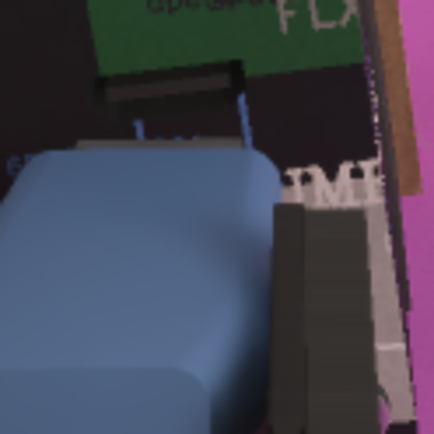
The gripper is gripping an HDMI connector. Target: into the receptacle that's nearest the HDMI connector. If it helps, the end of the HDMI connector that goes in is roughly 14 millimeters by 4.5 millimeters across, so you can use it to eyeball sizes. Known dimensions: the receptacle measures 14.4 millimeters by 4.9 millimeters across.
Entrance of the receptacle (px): (166, 92)
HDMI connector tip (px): (161, 165)
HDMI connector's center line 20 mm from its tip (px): (133, 252)
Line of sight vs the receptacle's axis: 31°
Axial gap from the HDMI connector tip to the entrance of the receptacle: 7.4 mm
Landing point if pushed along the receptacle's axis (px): (169, 117)
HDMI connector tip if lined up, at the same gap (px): (159, 140)

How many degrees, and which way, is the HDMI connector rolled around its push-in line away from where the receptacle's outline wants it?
7° clockwise.

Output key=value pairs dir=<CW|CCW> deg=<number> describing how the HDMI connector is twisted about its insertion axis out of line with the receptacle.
dir=CW deg=7

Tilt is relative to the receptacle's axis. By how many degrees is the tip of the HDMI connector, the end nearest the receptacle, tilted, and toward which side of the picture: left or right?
3° to the right

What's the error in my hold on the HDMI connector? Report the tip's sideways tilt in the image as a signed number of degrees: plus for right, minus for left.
3°

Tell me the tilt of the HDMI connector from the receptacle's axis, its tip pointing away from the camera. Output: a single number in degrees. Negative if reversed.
16

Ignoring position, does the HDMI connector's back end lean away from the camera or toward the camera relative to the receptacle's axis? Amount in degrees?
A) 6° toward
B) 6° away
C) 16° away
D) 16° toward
D

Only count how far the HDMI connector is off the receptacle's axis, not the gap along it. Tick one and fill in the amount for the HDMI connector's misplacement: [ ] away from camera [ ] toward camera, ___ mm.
Away from camera, 2.4 mm
